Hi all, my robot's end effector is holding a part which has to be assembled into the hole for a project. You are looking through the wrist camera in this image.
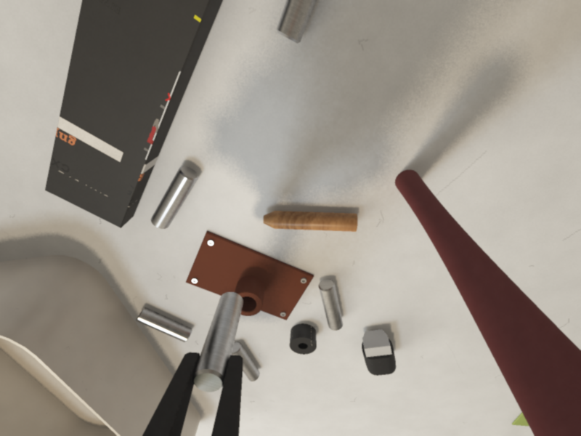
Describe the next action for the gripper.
Shift the part 8.9 mm right and 32.5 mm farther from the camera. Then guide it straight in.
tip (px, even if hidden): (231, 300)
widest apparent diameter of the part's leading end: 20 px
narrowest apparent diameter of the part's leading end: 16 px
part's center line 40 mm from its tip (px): (210, 375)
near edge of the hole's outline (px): (249, 297)
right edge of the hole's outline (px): (256, 306)
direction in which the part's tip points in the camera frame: [0.00, -0.40, 0.92]
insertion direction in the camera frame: [0.00, -0.40, 0.92]
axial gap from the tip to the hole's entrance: 36.2 mm
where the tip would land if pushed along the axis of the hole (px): (243, 260)
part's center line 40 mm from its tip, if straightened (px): (210, 374)
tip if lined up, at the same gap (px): (237, 350)
